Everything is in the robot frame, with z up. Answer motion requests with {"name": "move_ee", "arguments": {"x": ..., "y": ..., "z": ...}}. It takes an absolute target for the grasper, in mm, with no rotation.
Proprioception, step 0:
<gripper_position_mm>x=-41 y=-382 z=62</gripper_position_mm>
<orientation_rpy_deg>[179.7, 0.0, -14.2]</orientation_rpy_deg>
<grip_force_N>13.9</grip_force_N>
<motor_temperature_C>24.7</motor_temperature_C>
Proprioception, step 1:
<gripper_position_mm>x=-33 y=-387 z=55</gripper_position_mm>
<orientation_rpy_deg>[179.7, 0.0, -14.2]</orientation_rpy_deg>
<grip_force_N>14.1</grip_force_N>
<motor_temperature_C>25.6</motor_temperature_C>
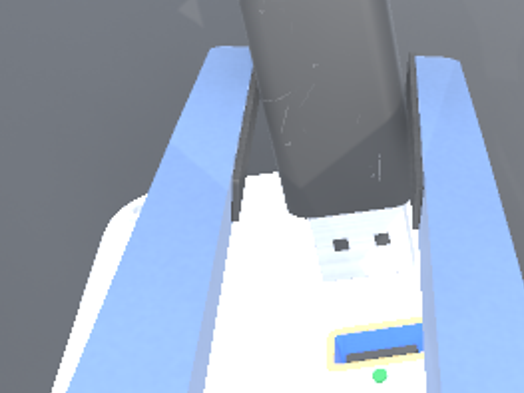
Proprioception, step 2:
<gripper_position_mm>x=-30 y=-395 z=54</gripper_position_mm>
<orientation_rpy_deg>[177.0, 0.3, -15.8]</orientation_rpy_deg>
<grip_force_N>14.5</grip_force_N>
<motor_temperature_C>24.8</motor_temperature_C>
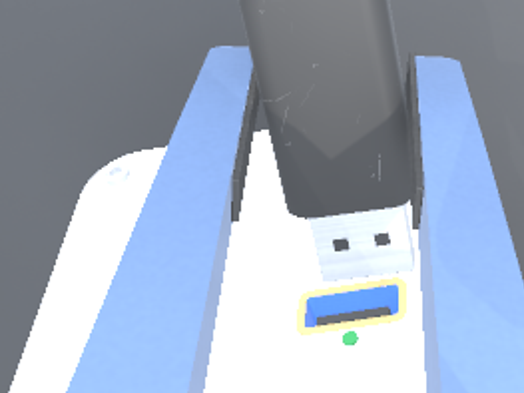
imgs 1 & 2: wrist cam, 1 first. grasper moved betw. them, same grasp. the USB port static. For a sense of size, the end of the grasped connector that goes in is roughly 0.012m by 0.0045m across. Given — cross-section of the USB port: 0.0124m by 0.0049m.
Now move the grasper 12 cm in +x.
{"name": "move_ee", "arguments": {"x": 90, "y": -395, "z": 54}}
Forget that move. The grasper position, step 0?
x=-41 y=-382 z=62
